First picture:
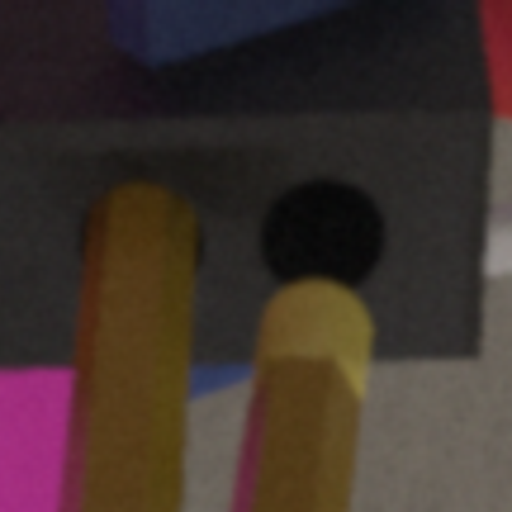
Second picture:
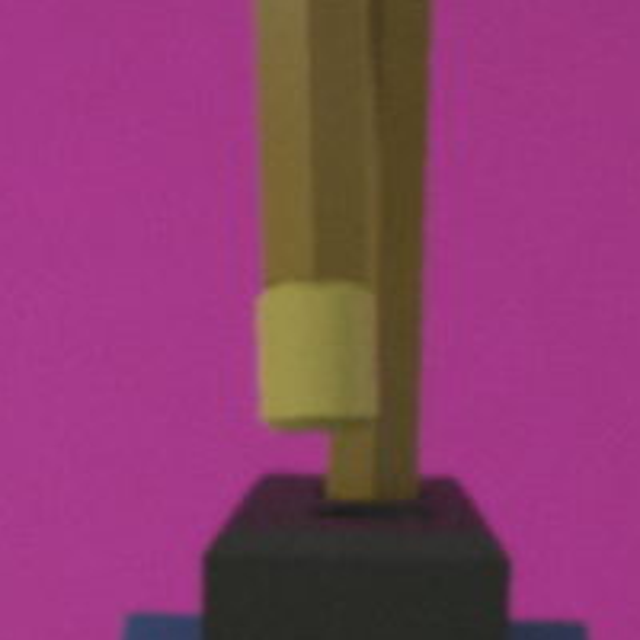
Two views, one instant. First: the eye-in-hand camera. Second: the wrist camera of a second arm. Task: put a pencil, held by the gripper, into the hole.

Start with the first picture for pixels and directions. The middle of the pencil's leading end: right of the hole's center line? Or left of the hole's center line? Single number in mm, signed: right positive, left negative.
-1

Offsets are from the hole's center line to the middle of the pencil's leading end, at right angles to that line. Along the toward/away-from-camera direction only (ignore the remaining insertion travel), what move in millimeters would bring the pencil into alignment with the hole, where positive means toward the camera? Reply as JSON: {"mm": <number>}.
{"mm": 4}

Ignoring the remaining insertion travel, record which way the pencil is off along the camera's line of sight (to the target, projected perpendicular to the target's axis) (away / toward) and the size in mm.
Away, 4 mm

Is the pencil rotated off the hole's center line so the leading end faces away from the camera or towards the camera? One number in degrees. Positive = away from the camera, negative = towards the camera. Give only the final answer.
-2

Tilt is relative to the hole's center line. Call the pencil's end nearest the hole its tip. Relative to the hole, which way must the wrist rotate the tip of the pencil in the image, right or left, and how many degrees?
Left, 5 degrees

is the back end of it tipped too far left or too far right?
left
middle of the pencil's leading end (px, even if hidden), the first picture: (317, 325)
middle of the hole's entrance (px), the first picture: (322, 239)
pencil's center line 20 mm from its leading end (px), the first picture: (296, 462)
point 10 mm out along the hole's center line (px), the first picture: (324, 297)
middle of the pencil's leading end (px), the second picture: (319, 431)
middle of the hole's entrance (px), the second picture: (373, 512)
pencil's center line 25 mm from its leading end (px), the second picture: (311, 107)
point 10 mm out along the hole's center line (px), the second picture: (376, 386)
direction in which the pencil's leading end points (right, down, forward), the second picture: [0.03, 0.99, 0.13]
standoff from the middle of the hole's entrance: 6 mm
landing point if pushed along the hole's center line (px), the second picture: (318, 511)
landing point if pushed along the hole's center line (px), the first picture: (316, 288)

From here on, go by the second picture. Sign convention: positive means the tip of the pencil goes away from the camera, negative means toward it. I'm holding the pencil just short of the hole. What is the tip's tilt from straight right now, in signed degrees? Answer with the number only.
-5
